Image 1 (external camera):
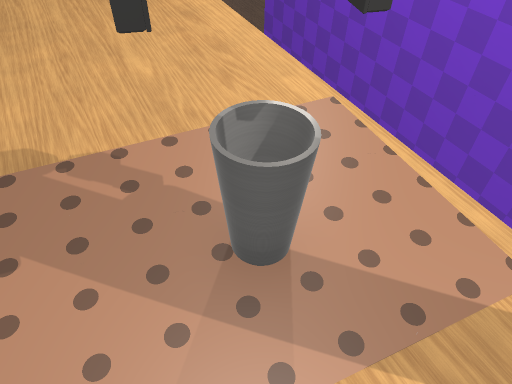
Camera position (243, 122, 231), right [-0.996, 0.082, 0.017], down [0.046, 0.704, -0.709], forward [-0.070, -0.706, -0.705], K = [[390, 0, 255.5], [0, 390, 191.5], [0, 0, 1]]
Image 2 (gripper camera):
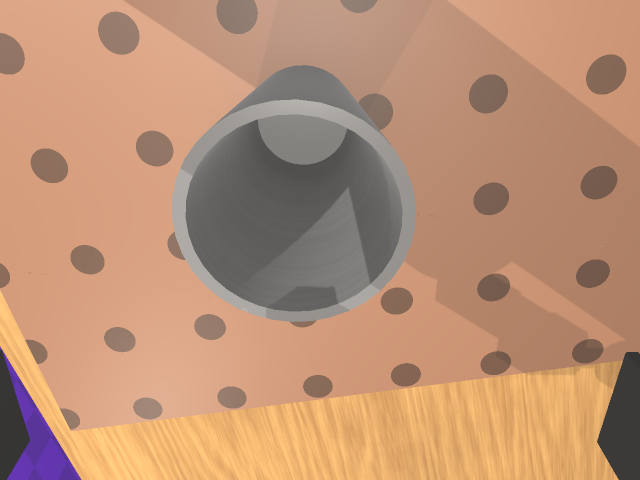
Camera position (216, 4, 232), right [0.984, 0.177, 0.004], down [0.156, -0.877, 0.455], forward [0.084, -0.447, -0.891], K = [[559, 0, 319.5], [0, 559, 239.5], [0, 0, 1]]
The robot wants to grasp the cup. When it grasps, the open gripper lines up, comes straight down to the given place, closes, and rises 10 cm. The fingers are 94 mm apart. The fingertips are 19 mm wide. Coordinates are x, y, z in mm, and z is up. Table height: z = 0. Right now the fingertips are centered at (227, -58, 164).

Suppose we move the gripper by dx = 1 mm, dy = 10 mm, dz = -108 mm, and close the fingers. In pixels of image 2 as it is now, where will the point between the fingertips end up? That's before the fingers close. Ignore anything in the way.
(325, 137)

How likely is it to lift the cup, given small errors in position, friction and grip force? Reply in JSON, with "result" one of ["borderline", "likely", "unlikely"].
{"result": "likely"}
